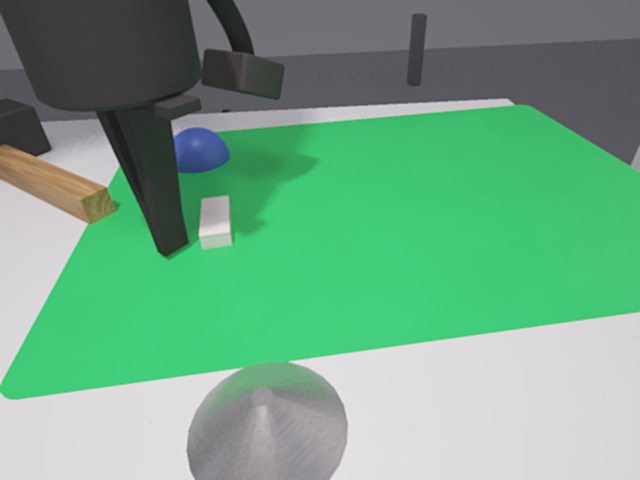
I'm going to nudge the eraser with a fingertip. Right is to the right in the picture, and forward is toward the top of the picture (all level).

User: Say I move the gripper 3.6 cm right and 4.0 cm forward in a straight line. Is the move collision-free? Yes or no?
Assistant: No
